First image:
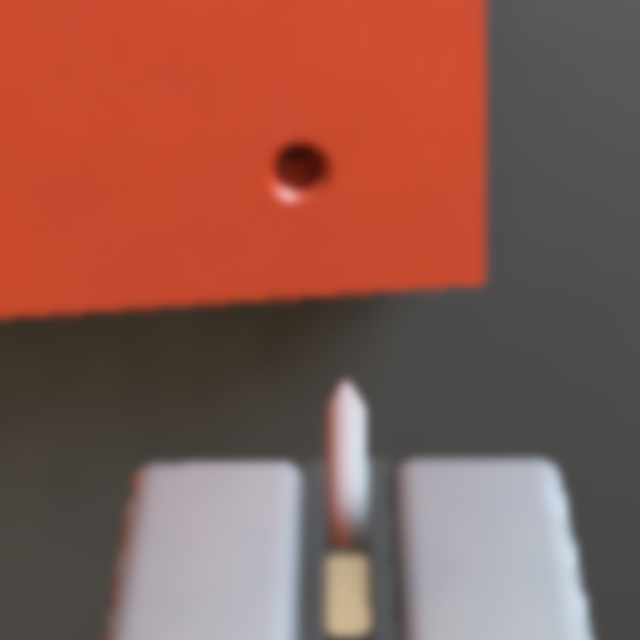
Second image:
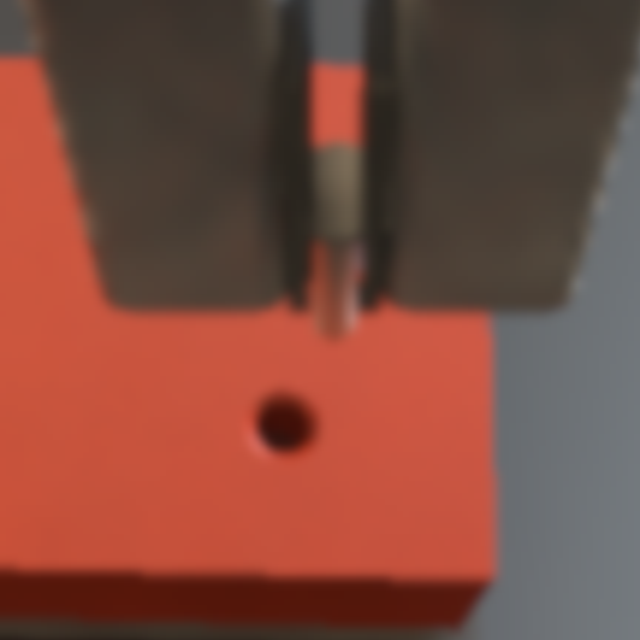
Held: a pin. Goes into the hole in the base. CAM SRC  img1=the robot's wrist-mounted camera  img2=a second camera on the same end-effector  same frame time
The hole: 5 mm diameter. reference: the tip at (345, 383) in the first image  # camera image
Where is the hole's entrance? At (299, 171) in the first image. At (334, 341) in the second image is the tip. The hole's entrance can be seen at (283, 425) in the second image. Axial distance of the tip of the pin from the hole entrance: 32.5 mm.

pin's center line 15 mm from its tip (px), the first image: (346, 491)
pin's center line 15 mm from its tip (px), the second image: (335, 264)
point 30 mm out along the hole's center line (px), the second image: (316, 296)
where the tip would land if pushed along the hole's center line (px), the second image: (295, 475)
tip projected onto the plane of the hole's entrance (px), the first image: (311, 213)
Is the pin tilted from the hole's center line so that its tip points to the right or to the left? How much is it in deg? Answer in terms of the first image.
6 deg right
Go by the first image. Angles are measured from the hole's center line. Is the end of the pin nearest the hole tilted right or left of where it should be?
right
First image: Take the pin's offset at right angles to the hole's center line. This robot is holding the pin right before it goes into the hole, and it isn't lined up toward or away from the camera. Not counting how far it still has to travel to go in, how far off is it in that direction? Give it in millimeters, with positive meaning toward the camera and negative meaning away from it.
-4.5 mm
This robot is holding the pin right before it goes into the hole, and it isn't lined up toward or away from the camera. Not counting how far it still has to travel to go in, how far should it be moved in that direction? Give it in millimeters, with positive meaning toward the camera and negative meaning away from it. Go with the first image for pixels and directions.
+4.5 mm
